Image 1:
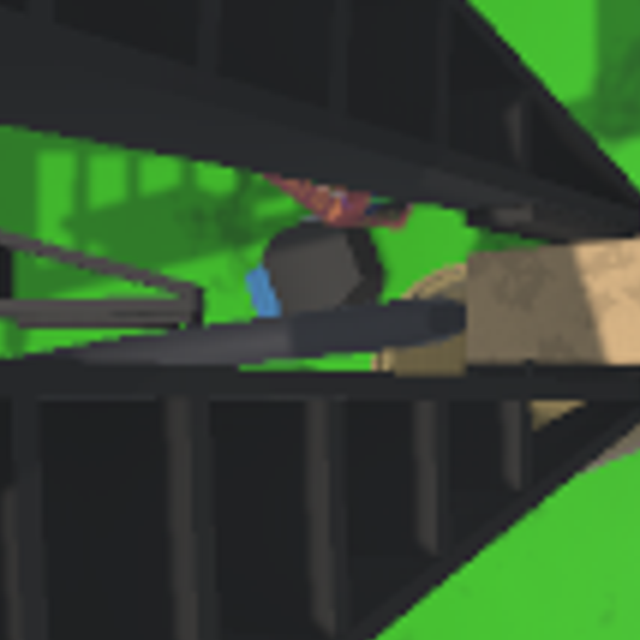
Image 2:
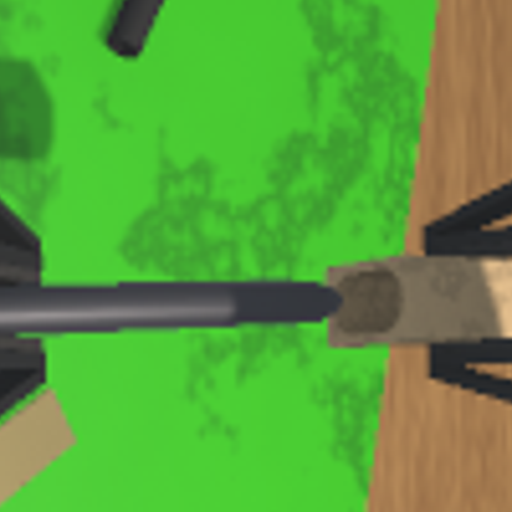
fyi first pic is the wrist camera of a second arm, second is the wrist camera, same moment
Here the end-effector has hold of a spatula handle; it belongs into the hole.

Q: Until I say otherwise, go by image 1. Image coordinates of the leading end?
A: (449, 318)
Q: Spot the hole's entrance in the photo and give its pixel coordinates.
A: (524, 315)
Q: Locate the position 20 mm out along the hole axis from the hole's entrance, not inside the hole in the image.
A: (378, 324)
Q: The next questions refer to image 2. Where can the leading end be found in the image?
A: (324, 300)
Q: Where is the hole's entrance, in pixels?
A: (366, 302)
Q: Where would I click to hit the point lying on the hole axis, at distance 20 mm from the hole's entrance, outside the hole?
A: (236, 300)
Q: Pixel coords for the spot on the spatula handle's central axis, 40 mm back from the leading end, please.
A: (30, 309)
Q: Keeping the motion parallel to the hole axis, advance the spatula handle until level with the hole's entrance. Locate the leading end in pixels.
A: (375, 301)
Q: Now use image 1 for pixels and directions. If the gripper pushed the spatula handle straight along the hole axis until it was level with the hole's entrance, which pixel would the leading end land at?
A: (512, 313)
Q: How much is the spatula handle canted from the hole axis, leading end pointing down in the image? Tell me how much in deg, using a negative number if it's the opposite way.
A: -2
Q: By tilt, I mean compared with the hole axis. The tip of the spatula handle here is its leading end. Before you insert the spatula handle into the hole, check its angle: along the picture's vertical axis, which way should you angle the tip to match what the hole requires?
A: Down
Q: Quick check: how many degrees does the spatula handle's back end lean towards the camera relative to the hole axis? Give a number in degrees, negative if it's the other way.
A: 1
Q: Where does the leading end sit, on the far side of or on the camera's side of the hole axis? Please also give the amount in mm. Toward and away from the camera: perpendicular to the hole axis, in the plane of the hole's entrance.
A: camera's side, 1.8 mm
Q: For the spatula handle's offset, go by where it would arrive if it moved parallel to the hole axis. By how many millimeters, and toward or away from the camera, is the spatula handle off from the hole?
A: 1.8 mm toward the camera.
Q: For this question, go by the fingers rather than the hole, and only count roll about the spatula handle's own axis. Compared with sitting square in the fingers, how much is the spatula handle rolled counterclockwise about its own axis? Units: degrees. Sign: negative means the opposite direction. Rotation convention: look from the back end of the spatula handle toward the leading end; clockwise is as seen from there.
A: -8
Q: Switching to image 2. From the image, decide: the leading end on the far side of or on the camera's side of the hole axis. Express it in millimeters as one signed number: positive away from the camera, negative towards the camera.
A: -1.8
